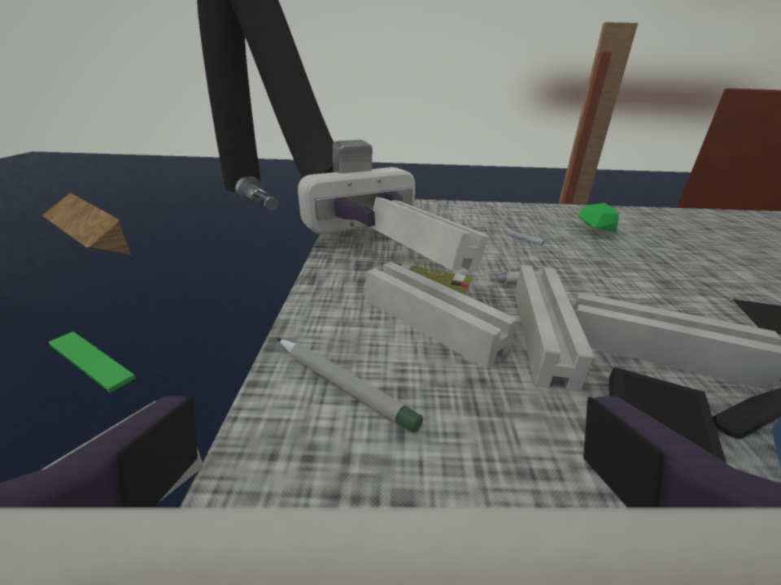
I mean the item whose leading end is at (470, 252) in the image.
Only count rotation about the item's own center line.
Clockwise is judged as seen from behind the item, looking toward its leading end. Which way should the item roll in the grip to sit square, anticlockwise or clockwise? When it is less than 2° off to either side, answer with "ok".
Clockwise
